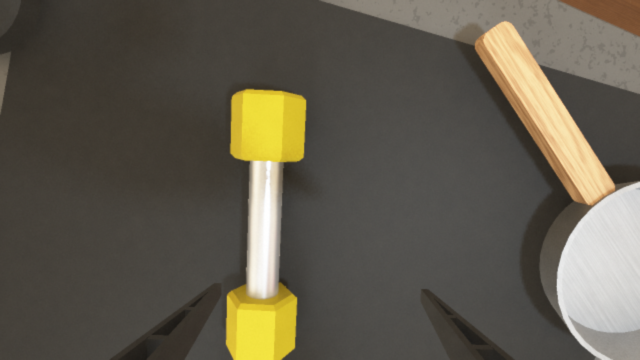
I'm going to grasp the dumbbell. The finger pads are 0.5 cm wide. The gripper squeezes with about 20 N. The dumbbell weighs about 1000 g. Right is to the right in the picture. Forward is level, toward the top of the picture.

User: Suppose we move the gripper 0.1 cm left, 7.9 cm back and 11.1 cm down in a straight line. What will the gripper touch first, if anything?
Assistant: The dumbbell
